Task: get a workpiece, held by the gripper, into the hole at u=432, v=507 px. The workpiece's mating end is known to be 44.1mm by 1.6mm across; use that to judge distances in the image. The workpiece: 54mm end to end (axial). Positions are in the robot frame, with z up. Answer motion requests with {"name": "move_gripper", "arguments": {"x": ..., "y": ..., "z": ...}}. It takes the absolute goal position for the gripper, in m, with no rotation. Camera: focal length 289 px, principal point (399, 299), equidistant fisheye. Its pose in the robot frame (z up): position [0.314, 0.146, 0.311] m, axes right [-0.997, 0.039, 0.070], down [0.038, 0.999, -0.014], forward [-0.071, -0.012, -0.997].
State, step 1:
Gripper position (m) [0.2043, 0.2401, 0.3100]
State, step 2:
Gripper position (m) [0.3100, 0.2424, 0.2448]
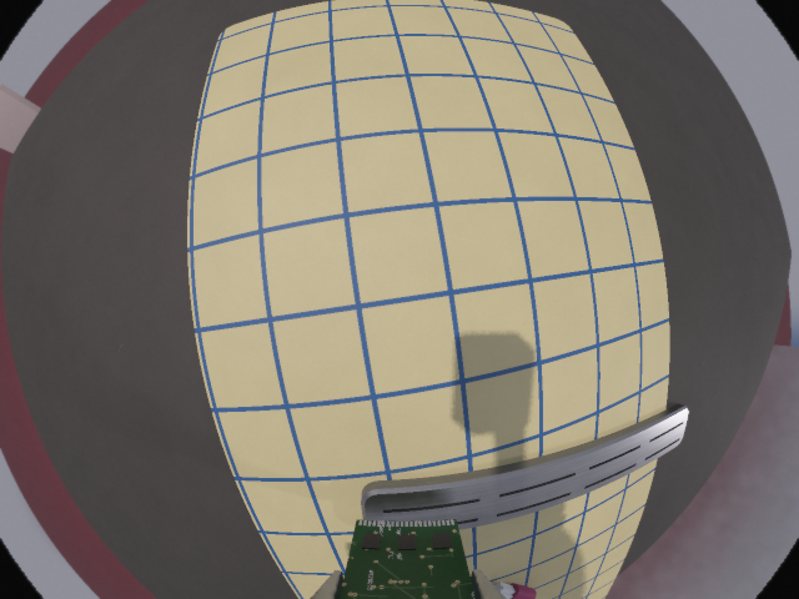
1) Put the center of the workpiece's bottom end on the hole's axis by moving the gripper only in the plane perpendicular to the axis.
{"name": "move_gripper", "arguments": {"x": 0.2977, "y": 0.2380, "z": 0.2448}}
